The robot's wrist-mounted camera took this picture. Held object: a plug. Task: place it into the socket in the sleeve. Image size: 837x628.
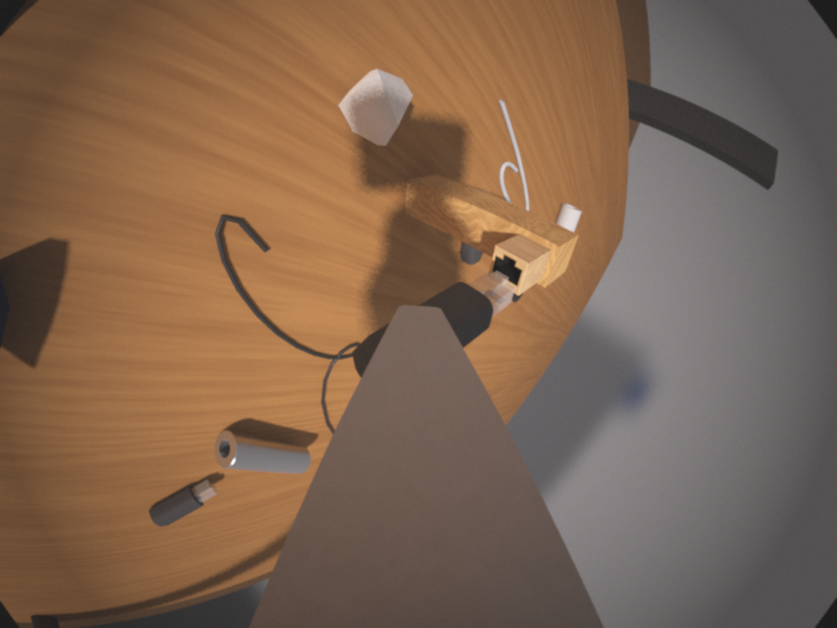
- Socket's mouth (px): (506, 270)
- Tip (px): (500, 286)
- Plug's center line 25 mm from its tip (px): (451, 320)
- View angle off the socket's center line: 38°
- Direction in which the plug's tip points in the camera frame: [0.74, -0.46, 0.49]
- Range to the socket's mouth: 12.0 cm
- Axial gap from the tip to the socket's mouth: 10.6 mm
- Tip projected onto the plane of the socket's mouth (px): (515, 276)
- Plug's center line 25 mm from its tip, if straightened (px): (453, 315)
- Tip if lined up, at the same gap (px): (490, 280)
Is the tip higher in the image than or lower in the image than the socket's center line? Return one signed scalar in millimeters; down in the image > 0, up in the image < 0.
3.6
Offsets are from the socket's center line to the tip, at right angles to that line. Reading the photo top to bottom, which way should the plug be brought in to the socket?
Toward the top
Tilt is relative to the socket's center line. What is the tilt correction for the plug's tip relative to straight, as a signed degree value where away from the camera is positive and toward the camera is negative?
+4°
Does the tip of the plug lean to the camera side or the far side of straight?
It leans to the camera side, by 4°.
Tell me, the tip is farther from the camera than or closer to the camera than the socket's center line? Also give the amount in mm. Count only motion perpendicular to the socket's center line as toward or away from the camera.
Closer, 2.3 mm
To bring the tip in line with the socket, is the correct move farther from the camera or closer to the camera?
Farther
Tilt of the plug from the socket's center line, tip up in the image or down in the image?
Up
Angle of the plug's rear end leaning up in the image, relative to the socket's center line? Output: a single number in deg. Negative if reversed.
-2
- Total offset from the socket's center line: 4.3 mm
